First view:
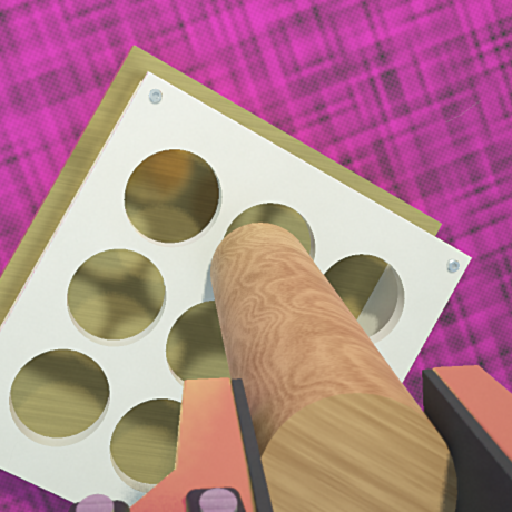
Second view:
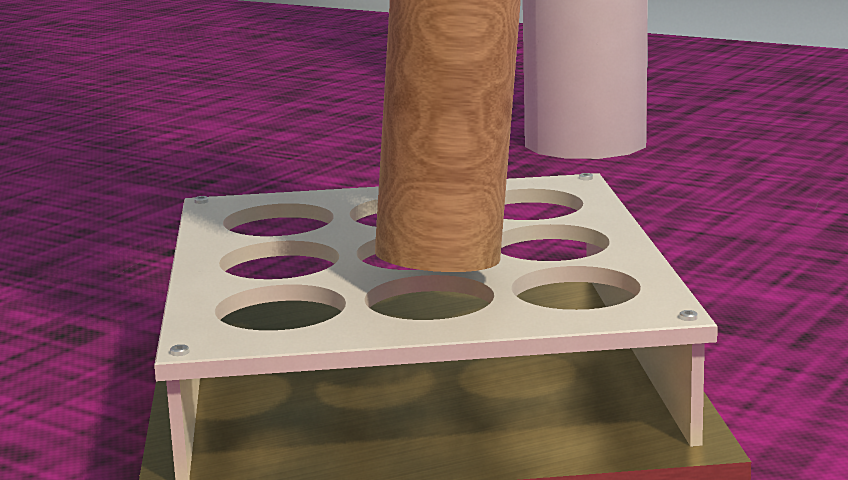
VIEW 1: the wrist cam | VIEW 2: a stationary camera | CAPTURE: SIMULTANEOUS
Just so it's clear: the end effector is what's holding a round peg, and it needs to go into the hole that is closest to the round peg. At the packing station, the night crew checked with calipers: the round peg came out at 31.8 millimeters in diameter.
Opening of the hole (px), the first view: x=268, y=250
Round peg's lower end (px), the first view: x=260, y=271
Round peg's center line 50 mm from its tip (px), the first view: x=295, y=351
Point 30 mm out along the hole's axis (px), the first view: x=300, y=285
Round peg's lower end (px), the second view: x=437, y=255
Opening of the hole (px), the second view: x=429, y=296
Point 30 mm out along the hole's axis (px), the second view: x=425, y=181
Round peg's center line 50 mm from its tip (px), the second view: x=451, y=58
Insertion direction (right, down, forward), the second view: [0.03, 0.95, 0.30]
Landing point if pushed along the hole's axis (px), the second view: x=438, y=287
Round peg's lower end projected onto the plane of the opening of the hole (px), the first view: x=252, y=262
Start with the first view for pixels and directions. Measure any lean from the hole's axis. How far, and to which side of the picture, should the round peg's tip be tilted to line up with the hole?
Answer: 7.2° to the left
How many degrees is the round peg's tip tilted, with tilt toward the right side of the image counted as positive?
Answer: 7.2°
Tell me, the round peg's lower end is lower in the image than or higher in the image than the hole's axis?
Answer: Lower
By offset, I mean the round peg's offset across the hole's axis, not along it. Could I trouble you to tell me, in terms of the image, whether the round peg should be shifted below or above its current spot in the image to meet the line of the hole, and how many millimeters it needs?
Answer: Above, 3.7 mm
